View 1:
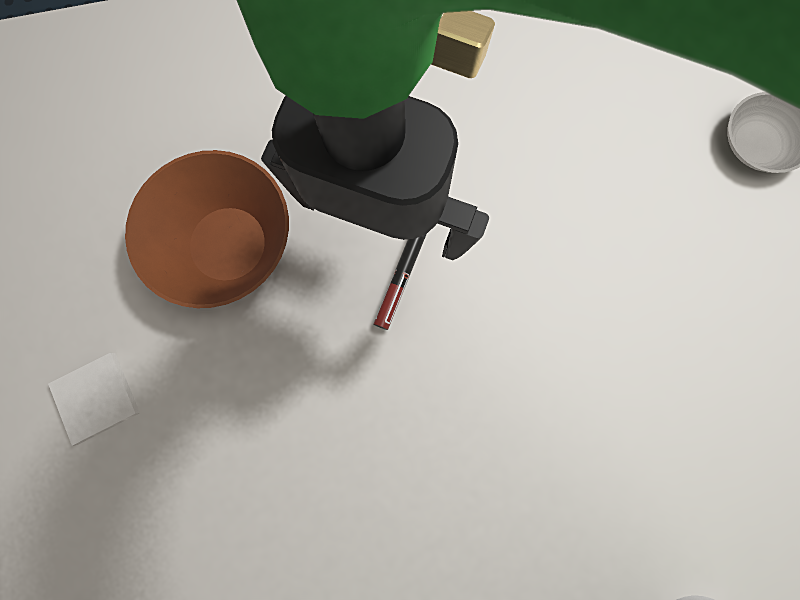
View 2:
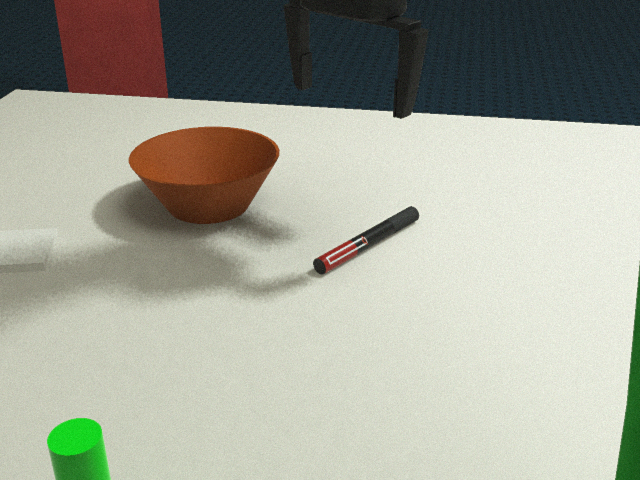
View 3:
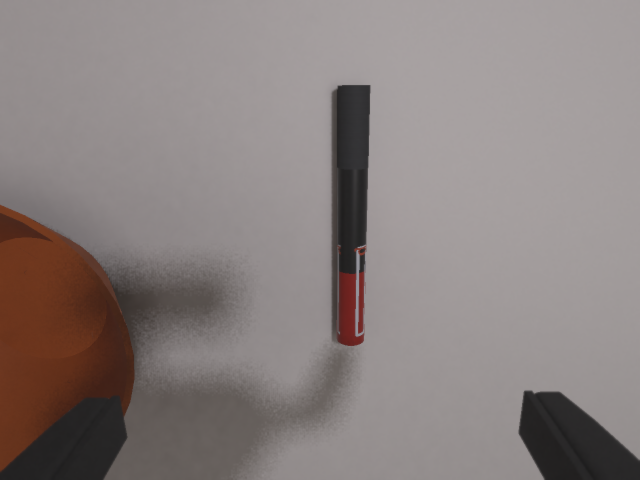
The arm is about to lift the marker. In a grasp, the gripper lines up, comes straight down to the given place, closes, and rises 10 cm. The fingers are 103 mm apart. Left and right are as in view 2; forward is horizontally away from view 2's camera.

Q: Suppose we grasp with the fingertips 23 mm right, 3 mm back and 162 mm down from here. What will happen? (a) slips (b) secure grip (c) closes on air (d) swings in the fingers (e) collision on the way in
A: e
